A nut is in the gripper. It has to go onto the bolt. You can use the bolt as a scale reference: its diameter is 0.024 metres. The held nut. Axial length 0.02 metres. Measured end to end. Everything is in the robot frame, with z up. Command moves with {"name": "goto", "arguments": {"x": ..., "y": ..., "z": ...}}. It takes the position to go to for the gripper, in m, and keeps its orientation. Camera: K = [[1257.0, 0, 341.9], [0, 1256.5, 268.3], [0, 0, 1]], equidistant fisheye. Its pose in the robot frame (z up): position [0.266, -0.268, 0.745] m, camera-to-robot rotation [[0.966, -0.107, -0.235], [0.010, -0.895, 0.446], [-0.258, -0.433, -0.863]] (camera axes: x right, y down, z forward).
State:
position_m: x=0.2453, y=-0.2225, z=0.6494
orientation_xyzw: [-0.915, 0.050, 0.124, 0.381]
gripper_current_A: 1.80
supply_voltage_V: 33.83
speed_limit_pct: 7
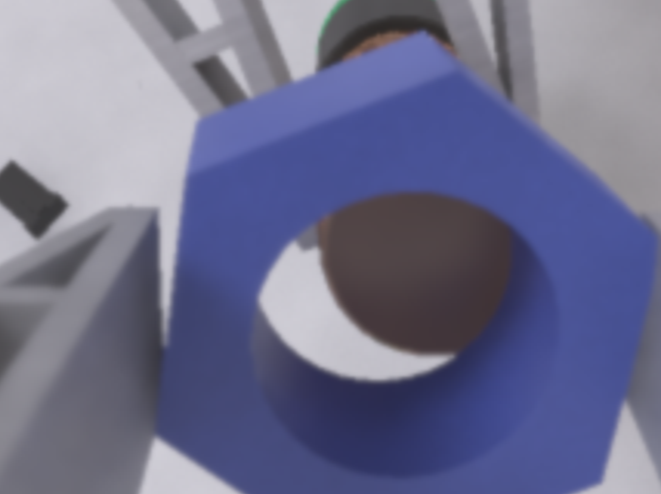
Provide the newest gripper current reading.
1.80 A
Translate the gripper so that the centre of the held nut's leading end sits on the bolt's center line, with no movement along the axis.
{"name": "goto", "arguments": {"x": 0.2505, "y": -0.2225, "z": 0.6479}}
